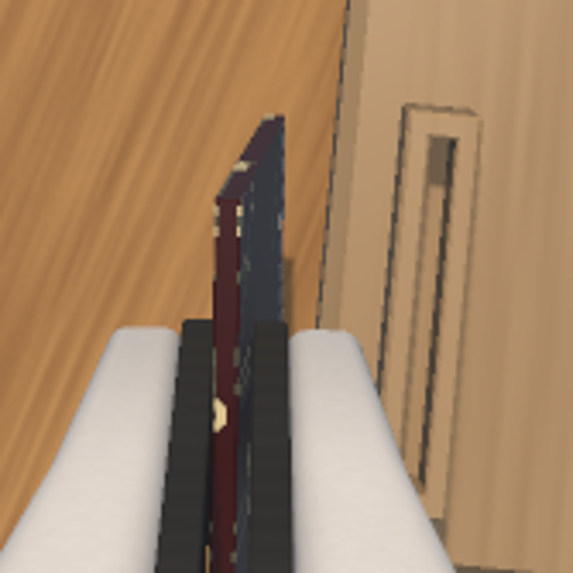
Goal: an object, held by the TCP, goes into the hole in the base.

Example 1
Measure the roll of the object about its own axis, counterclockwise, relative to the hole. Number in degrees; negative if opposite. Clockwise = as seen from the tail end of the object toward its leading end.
5
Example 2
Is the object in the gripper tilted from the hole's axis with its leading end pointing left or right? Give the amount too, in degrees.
5° right
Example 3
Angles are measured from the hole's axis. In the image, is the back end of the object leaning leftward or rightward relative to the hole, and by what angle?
Leftward, 5°
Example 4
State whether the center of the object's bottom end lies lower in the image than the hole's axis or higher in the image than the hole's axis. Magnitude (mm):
2.4 mm higher
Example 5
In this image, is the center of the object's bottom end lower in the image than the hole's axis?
no
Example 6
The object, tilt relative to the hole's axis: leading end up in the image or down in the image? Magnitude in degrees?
2° up
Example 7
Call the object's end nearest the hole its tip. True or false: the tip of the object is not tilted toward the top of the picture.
False
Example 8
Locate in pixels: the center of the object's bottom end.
(272, 291)
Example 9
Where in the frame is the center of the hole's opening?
(427, 316)
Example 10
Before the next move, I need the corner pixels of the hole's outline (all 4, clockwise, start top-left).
(430, 138), (456, 140), (424, 496), (398, 493)
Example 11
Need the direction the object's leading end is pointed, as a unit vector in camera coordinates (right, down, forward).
[0.09, 0.01, 1.00]
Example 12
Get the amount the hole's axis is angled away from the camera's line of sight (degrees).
12
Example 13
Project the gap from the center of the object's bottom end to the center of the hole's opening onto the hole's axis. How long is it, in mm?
Hard to tell from nearly end-on: roughly 0 to 14 mm. A look from the side would settle it.
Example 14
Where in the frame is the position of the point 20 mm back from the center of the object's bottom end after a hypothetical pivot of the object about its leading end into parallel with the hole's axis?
(274, 348)
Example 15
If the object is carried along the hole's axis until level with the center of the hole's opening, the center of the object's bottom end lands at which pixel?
(272, 286)
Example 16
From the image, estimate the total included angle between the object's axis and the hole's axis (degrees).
5
